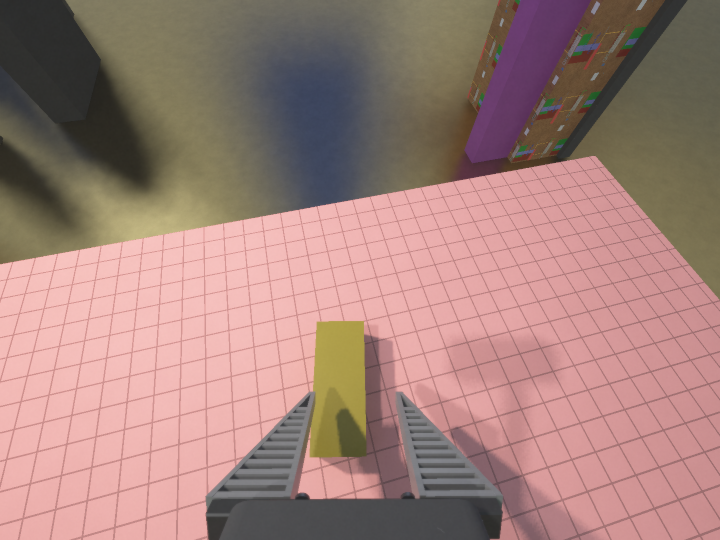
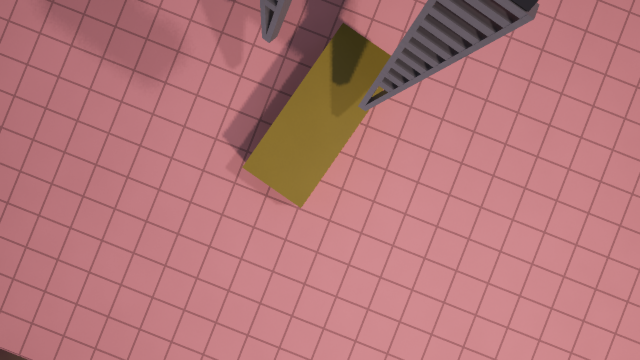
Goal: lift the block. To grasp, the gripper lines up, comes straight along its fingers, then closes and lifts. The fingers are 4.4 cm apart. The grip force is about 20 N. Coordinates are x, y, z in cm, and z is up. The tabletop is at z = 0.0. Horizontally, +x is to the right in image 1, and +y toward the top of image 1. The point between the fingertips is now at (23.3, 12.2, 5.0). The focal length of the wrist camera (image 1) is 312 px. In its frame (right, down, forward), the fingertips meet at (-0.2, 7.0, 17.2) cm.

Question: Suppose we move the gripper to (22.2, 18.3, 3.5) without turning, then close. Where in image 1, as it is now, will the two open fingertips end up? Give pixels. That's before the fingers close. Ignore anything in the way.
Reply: (307, 303) and (371, 303)

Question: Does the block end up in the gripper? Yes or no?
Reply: No

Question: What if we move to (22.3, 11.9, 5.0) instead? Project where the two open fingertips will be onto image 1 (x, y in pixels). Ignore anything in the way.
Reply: (296, 402) and (376, 402)

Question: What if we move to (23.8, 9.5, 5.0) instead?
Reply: (321, 452) and (407, 452)
